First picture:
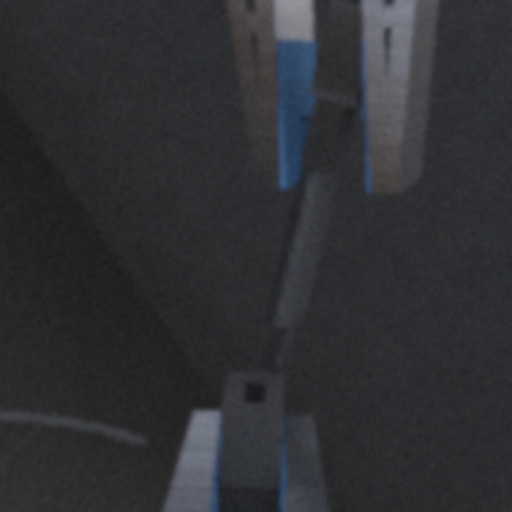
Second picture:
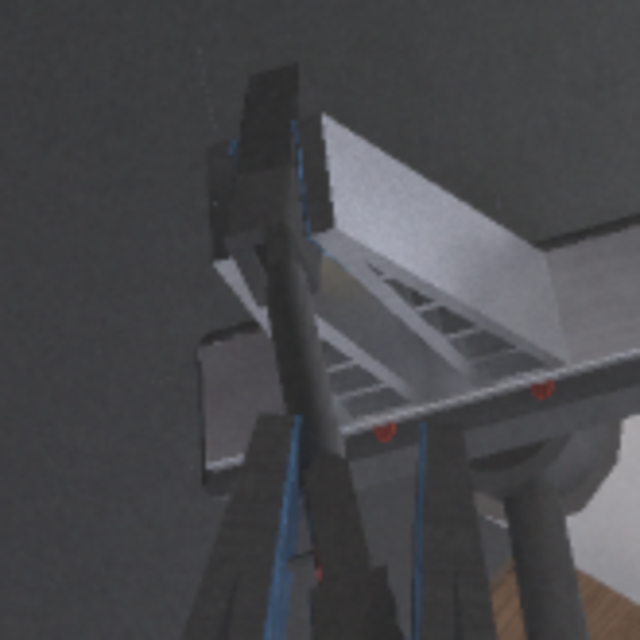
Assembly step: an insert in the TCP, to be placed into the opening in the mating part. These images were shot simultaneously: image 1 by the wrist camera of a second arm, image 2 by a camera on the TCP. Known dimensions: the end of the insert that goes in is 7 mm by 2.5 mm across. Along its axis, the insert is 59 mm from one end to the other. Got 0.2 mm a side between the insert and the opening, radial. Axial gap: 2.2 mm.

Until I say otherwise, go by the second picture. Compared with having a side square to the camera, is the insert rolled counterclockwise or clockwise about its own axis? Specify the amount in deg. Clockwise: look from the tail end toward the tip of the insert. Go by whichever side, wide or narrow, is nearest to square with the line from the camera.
clockwise, 4 degrees
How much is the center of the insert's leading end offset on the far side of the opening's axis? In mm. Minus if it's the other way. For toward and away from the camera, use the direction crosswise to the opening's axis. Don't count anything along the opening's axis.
-7
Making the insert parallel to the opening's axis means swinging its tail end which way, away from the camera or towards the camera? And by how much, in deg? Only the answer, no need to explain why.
towards, 3 degrees
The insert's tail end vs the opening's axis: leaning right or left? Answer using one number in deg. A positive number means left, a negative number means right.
-14
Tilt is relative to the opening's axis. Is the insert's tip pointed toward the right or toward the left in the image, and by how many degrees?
Toward the left, 14°
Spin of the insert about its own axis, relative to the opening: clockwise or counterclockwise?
clockwise
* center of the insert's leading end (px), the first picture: (274, 360)
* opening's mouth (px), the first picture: (254, 390)
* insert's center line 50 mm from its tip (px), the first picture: (348, 59)
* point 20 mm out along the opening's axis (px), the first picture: (259, 255)
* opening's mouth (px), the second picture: (272, 265)
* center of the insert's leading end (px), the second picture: (275, 240)
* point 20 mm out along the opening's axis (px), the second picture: (259, 401)
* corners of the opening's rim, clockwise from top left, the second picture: (252, 248), (272, 242), (292, 281), (271, 287)
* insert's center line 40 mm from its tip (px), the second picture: (341, 560)
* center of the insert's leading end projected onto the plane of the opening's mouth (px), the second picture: (276, 227)
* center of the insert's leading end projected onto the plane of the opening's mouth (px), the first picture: (274, 374)
